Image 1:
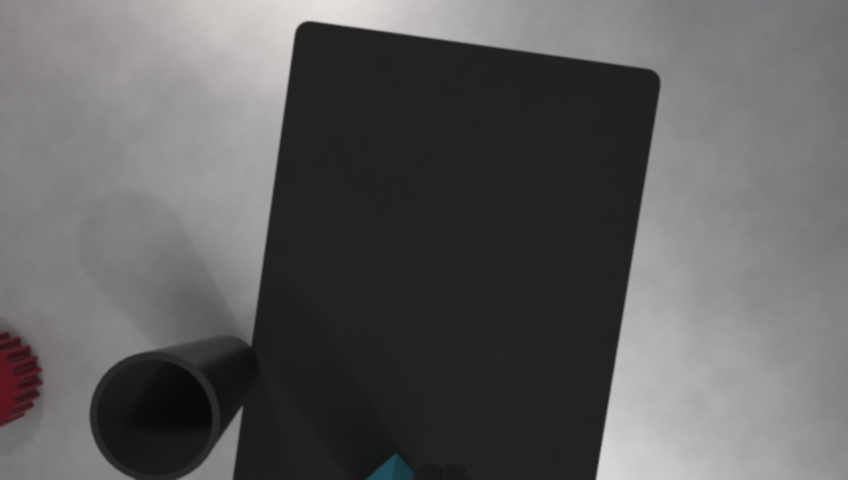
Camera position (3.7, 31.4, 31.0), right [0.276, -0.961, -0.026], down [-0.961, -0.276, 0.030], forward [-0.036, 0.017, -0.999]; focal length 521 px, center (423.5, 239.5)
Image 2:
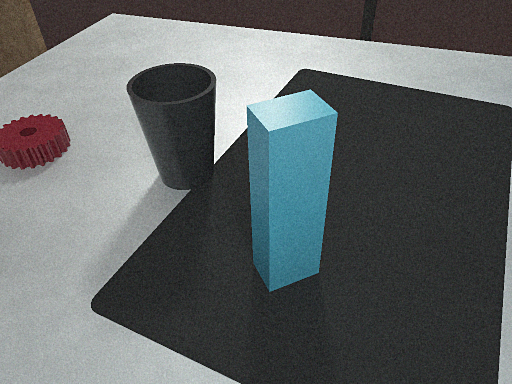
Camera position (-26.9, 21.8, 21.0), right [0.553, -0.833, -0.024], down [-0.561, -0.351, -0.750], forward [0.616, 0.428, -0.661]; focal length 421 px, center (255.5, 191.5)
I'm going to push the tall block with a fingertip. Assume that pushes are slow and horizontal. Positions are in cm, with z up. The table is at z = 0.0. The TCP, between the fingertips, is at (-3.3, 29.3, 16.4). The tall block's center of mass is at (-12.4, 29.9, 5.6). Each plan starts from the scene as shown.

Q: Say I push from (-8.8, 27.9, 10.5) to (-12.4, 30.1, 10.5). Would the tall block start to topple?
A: Yes

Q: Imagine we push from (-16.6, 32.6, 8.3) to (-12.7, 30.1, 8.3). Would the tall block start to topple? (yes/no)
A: yes
